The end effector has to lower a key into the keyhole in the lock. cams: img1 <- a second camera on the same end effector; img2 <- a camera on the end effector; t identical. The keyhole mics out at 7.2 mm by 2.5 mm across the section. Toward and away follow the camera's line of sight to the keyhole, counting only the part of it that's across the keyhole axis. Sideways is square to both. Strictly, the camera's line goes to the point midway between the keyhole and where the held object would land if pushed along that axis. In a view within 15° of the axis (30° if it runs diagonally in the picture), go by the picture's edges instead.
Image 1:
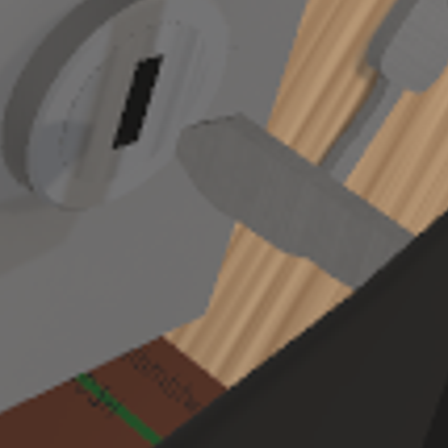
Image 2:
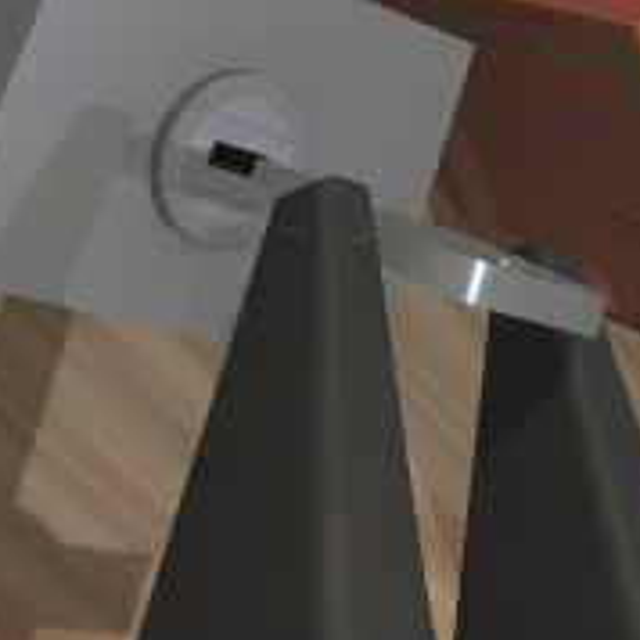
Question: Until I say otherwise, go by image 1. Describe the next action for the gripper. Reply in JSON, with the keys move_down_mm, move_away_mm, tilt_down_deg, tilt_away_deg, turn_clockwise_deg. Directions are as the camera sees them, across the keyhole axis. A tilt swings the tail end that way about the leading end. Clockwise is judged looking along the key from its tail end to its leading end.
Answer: {"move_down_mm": 0.1, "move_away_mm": -0.2, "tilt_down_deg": 0, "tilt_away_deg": 0, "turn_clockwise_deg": 0}
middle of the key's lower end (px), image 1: [188, 137]
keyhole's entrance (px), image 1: [137, 102]
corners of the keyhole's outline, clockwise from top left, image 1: [137, 61], [164, 53], [137, 141], [110, 150]
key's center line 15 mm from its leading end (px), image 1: [348, 253]
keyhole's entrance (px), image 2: [239, 161]
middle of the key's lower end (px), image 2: [265, 170]
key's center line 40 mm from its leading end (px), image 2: [530, 296]
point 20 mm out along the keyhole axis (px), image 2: [347, 213]
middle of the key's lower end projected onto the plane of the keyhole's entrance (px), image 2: [240, 159]
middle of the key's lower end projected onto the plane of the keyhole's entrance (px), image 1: [139, 102]
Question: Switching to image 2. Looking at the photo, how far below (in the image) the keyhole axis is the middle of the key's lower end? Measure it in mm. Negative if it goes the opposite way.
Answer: -0.2
